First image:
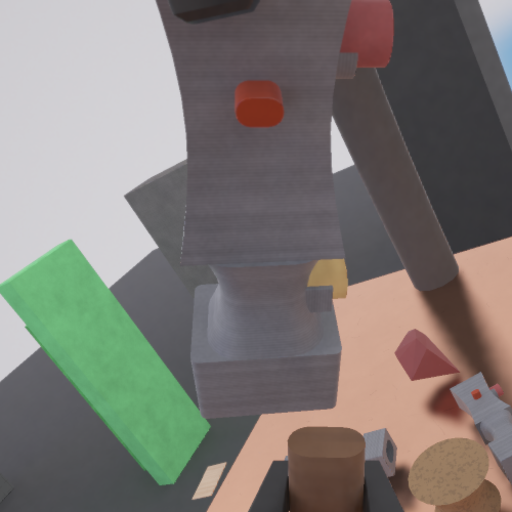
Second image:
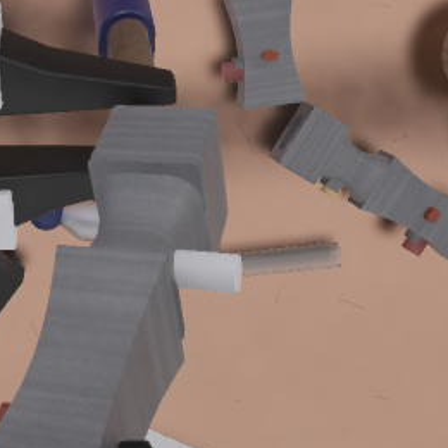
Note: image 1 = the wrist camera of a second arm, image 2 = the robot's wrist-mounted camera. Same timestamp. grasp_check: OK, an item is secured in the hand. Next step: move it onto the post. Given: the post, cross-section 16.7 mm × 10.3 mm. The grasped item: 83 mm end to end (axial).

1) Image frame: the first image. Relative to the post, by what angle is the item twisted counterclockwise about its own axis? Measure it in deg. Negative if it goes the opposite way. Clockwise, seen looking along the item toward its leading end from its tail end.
10

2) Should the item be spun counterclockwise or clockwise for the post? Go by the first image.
Clockwise

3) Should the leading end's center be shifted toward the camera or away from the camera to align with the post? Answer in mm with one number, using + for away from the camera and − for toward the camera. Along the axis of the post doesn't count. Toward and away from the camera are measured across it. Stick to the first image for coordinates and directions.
-3.4

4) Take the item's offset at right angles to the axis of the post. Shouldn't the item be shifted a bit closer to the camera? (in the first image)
Yes

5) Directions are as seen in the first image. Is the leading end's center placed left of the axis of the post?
yes

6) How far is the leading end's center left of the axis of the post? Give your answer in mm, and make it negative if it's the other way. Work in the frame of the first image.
12.2

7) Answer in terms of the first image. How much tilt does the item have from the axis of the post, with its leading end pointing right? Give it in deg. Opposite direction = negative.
-1

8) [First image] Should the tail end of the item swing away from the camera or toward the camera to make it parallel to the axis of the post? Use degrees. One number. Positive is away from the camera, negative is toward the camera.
20

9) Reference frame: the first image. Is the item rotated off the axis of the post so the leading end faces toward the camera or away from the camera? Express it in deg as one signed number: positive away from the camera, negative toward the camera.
20
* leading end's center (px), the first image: (267, 374)
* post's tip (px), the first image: (326, 441)
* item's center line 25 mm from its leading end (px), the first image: (263, 285)
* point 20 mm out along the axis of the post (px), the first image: (326, 360)
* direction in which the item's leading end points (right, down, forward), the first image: [-0.05, 0.74, 0.67]
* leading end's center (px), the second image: (171, 161)
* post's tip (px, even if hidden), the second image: (148, 166)
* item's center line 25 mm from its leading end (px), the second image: (140, 250)
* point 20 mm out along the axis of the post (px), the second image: (160, 227)
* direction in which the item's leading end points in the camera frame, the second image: [0.31, -0.60, 0.74]
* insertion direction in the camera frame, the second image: [-0.02, -0.58, 0.82]
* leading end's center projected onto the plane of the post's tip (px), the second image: (162, 117)
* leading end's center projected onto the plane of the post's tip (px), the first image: (269, 433)

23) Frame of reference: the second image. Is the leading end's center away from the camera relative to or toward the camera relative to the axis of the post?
toward

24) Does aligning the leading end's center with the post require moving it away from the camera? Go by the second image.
yes
